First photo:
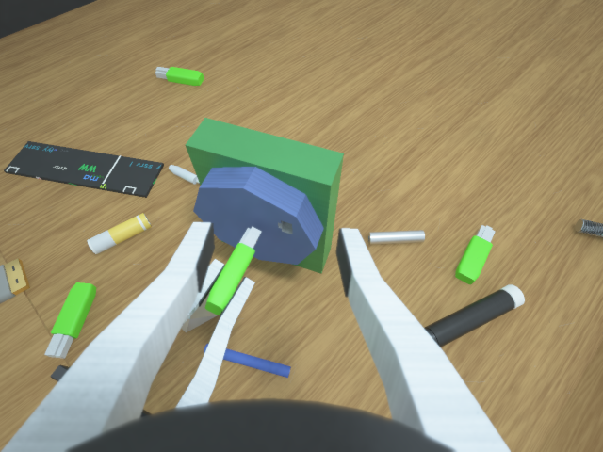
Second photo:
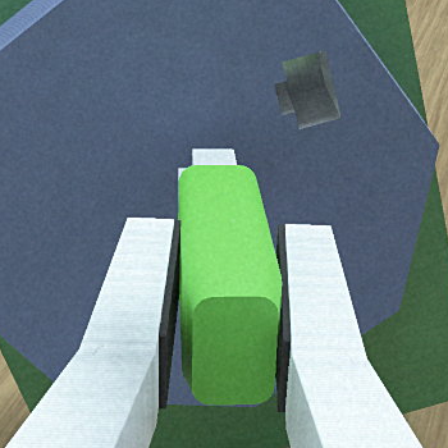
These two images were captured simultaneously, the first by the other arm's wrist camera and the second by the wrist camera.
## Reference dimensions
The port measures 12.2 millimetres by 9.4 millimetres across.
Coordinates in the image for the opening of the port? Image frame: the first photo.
(286, 227)
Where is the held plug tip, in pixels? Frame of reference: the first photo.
(255, 233)
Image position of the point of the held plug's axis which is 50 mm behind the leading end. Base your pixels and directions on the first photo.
(218, 300)
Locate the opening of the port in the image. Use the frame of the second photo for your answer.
(312, 90)
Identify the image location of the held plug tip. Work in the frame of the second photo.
(212, 182)
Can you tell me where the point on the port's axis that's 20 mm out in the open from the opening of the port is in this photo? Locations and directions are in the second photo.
(334, 139)
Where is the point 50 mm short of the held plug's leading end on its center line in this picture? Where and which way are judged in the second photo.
(231, 328)
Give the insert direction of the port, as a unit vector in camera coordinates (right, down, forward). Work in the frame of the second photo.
[-0.15, -0.47, 0.87]
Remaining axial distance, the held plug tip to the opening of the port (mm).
5.9 mm
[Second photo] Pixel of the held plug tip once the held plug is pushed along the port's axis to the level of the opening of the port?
(209, 167)
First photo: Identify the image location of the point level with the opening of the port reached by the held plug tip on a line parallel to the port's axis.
(258, 225)
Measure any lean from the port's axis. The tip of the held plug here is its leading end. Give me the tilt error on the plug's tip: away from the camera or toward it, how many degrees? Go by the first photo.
Away from the camera, 6°
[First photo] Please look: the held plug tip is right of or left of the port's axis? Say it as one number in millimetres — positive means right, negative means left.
-16.5
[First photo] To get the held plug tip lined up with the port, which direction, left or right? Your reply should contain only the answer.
right
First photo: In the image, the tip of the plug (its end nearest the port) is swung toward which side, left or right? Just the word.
right
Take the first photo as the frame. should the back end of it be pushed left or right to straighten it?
right
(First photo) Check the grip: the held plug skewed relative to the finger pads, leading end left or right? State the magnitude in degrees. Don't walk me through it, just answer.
left, 4°
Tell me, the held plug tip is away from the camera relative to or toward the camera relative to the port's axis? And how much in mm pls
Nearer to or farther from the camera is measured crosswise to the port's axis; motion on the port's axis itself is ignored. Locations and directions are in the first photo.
away, 13.8 mm
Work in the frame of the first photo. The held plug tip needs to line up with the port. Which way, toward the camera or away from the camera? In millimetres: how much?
toward, 13.8 mm
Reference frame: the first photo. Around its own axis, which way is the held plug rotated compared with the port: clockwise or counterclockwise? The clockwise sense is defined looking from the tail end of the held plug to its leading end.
clockwise
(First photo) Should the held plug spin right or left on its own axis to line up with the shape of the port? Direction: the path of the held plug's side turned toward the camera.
left
